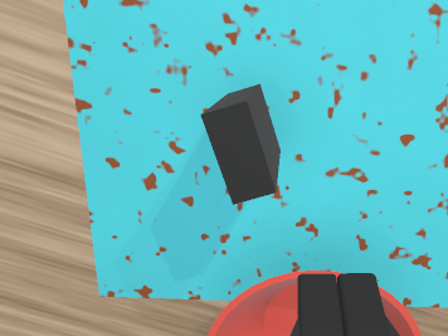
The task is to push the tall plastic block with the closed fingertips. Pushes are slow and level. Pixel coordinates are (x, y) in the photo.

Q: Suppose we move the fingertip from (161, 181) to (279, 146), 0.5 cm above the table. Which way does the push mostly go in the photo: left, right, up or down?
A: right

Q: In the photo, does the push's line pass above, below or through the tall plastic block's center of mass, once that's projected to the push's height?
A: Below it

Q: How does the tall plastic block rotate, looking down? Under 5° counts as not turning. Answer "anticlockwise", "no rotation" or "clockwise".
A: anticlockwise
